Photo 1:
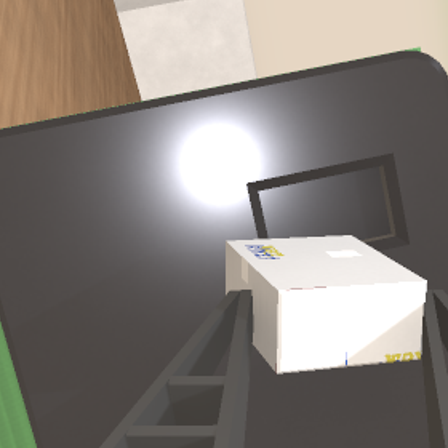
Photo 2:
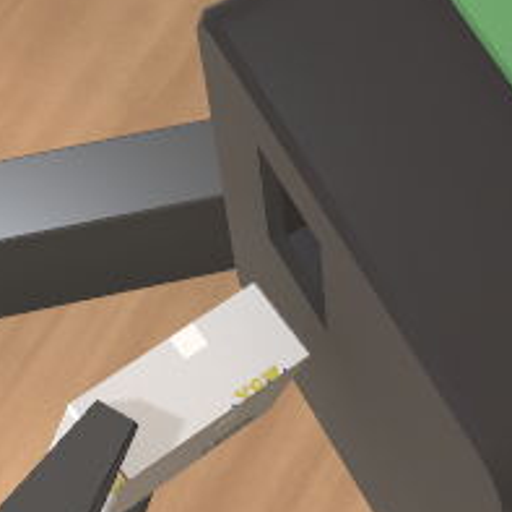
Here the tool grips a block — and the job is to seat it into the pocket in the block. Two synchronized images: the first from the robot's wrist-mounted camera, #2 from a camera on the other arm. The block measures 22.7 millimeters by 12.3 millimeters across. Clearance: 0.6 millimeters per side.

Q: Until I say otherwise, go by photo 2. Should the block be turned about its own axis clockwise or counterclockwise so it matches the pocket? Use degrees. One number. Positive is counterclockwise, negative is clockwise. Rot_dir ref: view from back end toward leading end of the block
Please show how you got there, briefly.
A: Across its leading end, its midline runs from [239, 314] to [289, 378]
Matched to the pocket, that would run from [238, 317] to [290, 375]
So it's rolled about 12° clockwise
So: 12
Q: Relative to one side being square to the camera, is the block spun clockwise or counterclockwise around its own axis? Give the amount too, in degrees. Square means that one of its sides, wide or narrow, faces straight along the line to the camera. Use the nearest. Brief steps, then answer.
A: Across its leading end, its midline runs from [239, 314] to [289, 378]
Square to the camera, that would run from [241, 312] to [287, 380]
So it's rolled about 9° counterclockwise
So: 9° counterclockwise
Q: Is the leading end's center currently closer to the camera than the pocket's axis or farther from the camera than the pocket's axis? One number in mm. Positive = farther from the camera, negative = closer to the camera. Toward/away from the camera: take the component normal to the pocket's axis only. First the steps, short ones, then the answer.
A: Leading end at [264, 346], pocket at [293, 241]
Gap along the axis ≈ 9.3 mm
Pushed straight in, it lands at [322, 315]
Its miss has a component of 8.1 px farther from the camera
Scale that way ≈ 1.3 px/mm
Offset = 8.1 / 1.3 = 6.2 mm
So: 6.2
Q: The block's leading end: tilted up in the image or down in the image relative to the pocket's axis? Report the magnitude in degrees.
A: 5° up
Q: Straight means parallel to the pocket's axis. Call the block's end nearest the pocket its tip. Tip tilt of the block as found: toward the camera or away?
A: As found, the tip is tilted 15° away from the camera.
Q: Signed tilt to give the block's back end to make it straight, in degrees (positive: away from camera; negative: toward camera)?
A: +15°
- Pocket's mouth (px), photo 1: [329, 214]
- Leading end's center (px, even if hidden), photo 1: [288, 271]
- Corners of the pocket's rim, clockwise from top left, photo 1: [258, 191], [385, 165], [398, 236], [274, 263]
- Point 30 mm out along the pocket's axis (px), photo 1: [353, 225]
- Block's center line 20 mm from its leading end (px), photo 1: [327, 305]
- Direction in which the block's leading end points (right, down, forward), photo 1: [-0.35, -0.32, 0.88]
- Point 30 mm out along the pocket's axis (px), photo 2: [95, 343]
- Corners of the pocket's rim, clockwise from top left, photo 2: [264, 161], [313, 239], [319, 316], [274, 242]
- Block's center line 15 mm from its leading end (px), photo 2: [179, 404]
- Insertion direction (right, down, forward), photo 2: [0.86, -0.44, 0.24]
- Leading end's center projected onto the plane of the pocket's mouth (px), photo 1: [284, 265]
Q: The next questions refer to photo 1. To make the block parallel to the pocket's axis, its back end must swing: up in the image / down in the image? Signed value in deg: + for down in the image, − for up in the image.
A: -8
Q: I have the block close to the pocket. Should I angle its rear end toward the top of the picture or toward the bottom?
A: Top
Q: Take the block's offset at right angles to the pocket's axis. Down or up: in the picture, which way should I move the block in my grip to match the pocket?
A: up
